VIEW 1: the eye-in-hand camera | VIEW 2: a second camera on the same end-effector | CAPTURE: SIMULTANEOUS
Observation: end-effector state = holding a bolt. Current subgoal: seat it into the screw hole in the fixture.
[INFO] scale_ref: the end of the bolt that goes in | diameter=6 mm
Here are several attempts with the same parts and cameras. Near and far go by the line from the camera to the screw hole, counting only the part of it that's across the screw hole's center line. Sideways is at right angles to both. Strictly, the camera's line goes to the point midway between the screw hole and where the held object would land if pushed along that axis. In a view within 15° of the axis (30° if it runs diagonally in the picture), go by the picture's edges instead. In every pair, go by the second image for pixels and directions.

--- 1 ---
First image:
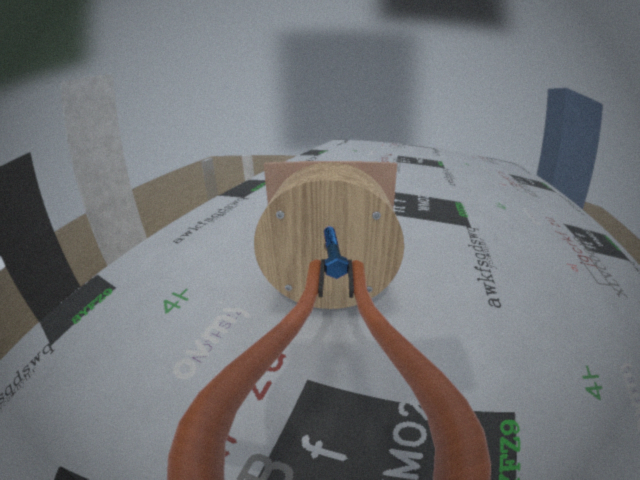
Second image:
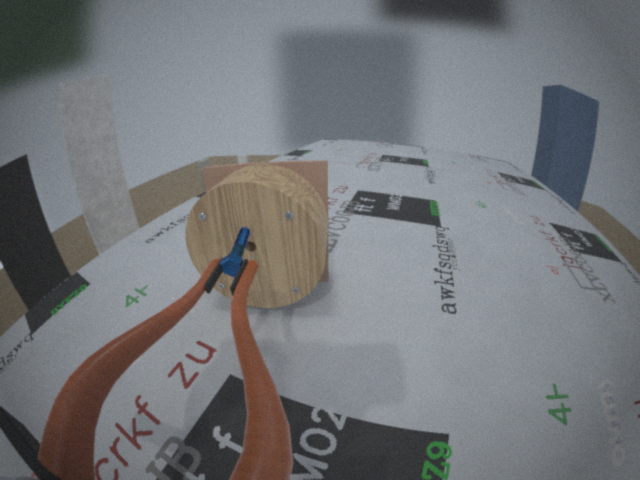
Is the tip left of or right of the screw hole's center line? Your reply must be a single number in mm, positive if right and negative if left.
-7
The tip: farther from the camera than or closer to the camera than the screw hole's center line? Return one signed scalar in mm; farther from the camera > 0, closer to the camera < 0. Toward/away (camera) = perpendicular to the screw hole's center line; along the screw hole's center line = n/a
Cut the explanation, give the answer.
-9
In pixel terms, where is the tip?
(245, 231)
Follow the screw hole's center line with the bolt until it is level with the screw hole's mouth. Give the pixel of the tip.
(246, 228)
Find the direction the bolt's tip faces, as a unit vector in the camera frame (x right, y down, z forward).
[-0.07, -0.51, 0.85]

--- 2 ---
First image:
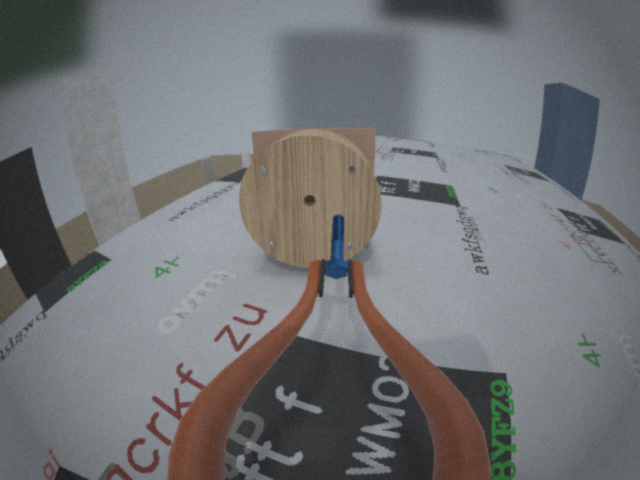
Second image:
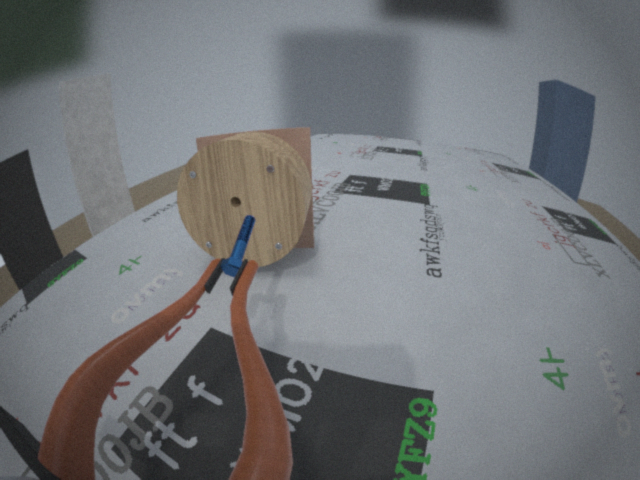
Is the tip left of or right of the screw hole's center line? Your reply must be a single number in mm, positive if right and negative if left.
16
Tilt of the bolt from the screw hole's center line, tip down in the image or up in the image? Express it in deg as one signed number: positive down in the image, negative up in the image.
-18
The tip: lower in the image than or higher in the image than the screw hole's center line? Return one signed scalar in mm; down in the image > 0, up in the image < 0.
0
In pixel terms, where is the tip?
(250, 218)
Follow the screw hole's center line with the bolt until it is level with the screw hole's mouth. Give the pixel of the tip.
(261, 202)
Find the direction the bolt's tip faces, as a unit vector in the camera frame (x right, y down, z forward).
[0.08, -0.75, 0.66]

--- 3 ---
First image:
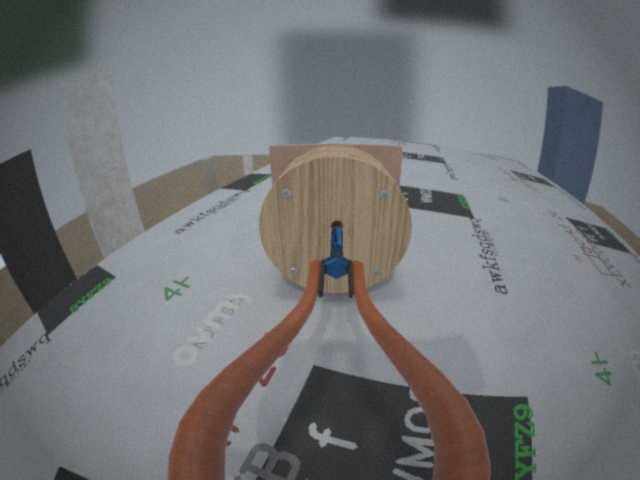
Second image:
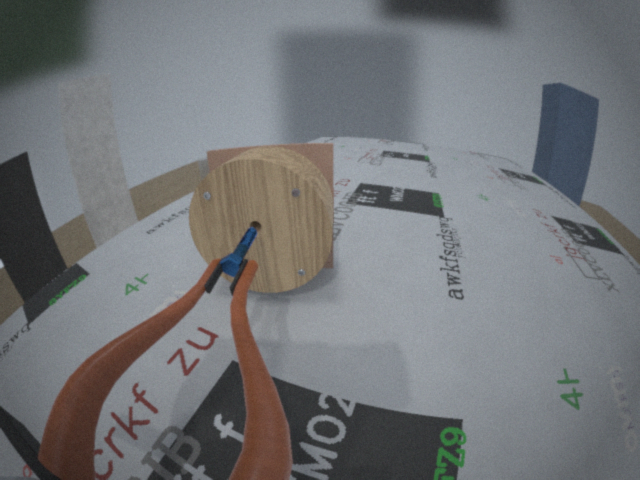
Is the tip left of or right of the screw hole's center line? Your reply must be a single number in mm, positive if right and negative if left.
0
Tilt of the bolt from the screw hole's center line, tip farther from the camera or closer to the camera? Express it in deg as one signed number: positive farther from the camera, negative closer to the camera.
0
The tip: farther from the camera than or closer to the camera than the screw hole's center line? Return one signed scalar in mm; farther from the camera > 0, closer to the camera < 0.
0
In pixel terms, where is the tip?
(252, 232)
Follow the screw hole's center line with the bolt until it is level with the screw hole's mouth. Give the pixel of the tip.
(255, 226)
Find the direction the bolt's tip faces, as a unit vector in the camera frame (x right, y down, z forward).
[0.06, -0.50, 0.86]
